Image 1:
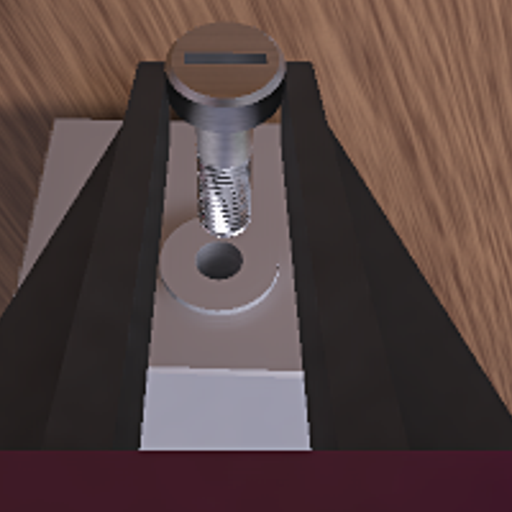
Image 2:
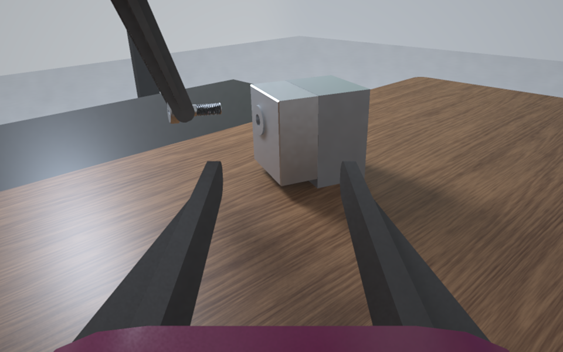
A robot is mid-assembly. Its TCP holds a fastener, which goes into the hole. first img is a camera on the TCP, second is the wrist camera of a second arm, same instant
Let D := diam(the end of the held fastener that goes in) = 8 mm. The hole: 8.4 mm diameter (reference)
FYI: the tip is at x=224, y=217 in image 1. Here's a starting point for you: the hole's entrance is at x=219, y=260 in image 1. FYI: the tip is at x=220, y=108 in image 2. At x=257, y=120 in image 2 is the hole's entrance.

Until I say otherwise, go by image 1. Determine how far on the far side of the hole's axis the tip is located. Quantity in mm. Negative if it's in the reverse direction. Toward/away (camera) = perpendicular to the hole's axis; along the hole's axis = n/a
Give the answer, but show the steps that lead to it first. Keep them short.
Image 1: tip at x=224, y=217, hole at x=219, y=260
Image 2: tip at x=220, y=108, hole at x=257, y=120
Let g be the gap along the axis, d the offset away from image 1's camera, and s the offset to the right in image 1
s ≈ 0.8 mm
In image 1 it looks 6.4 mm out along the axis: 0.6 g + 0.8 d = 6.4
In image 2 it looks 23.7 mm out along the axis: 0.95 g + 0.08 d + 0.3 s = 23.7
Solving: g = 25.6 mm, d = -11.2 mm
=> -11.2

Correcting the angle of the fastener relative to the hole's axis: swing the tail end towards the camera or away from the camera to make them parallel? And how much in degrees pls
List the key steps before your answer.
Tip at x=224, y=217
30 mm back along its center line: x=225, y=79
If it were straight, that would be at x=224, y=69
The difference has a component of 9.6 px towards the camera
At about 5.24 px/mm, that's 9.6 / 5.24 = 1.8 mm
Its tail end leans asin(1.8 / 30) = 3° that way, so its tip points away from the camera
=> 3° away
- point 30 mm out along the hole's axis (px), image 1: x=218, y=142
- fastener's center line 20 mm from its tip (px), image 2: x=190, y=110
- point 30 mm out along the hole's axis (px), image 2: x=216, y=126
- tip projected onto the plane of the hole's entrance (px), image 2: x=256, y=103
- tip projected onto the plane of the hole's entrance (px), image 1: x=224, y=314

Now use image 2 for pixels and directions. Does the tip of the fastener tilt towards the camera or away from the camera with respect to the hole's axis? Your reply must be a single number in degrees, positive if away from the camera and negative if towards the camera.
1

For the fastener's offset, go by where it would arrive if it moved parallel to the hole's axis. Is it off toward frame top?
Yes
